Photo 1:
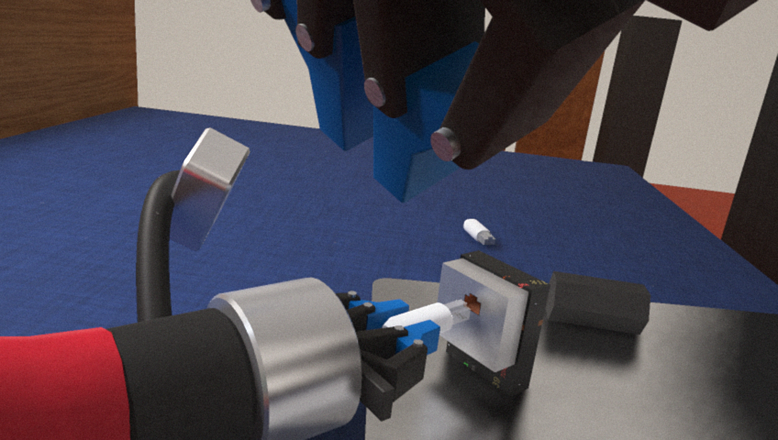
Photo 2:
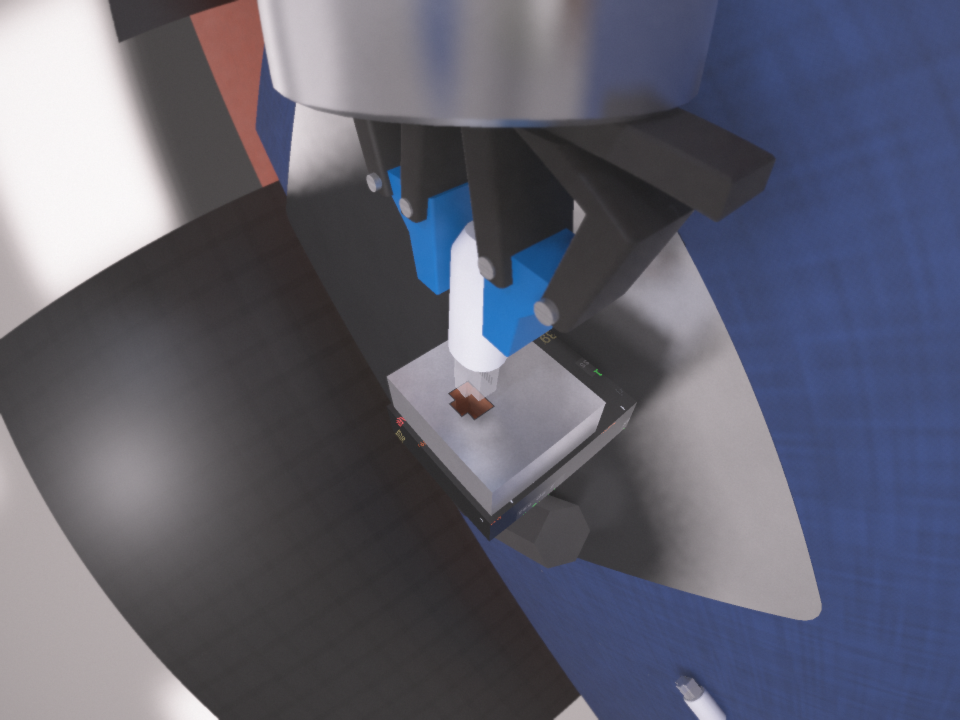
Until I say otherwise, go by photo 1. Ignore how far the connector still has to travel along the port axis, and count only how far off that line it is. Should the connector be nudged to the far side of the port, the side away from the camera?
No
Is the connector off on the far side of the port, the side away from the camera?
Yes
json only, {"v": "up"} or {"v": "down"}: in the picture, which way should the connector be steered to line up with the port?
{"v": "up"}
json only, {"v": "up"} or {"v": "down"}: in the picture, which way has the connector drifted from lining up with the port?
{"v": "down"}
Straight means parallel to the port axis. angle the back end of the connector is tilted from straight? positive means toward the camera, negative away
-4°
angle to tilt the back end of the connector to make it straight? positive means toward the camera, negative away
+4°
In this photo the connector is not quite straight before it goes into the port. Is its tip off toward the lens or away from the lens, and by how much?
Toward the lens, 4°
